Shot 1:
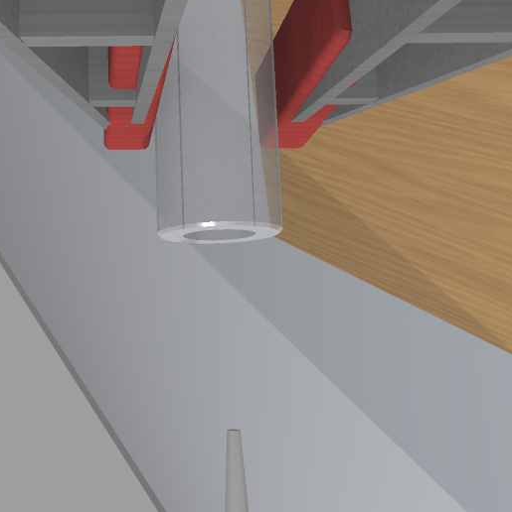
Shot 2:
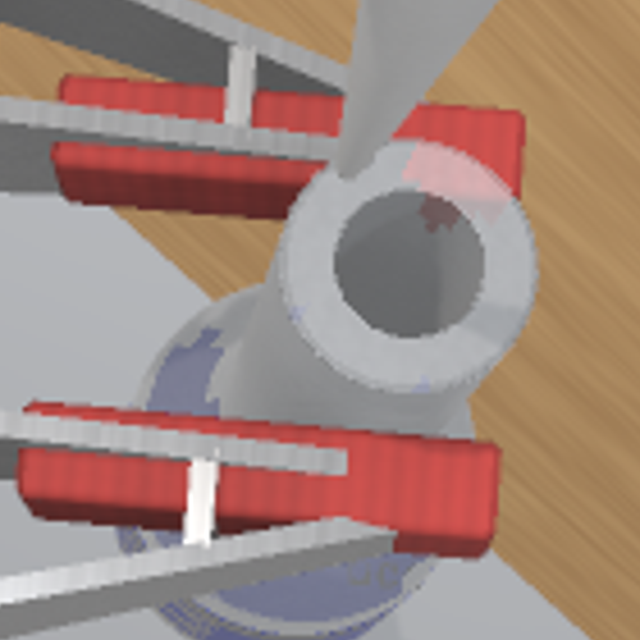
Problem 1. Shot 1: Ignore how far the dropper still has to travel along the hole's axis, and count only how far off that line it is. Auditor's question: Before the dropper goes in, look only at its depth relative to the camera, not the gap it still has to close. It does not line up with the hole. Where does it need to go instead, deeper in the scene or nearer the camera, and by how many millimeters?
Deeper in the scene, 5.6 mm
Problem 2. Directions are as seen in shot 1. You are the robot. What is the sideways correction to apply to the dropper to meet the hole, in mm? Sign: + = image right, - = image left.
-0.8 mm
